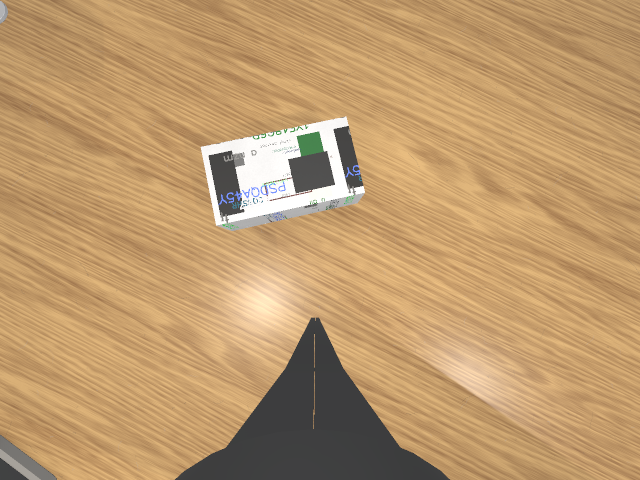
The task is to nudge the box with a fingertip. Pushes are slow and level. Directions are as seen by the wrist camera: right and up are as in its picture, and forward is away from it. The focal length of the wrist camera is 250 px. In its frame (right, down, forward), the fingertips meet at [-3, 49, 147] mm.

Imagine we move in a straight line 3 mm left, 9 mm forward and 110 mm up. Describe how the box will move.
It slides, and turns counterclockwise by about 45° (seen from above).
